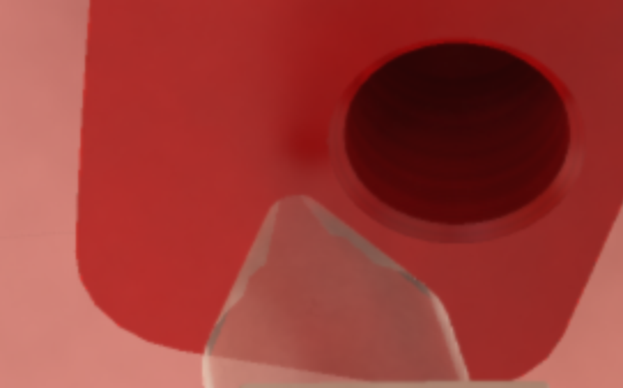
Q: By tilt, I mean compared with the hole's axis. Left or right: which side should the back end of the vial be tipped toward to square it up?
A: Left
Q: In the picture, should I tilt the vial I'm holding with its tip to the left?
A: No
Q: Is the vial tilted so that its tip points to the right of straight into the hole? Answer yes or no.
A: no
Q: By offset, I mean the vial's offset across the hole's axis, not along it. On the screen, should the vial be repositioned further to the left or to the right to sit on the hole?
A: It should be repositioned further to the right.
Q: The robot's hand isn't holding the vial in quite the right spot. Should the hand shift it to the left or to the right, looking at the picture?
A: It should shift it to the right.
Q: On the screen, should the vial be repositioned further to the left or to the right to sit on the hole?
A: It should be repositioned further to the right.
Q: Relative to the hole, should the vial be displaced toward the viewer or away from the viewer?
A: Toward the viewer
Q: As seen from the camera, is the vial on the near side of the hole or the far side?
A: far
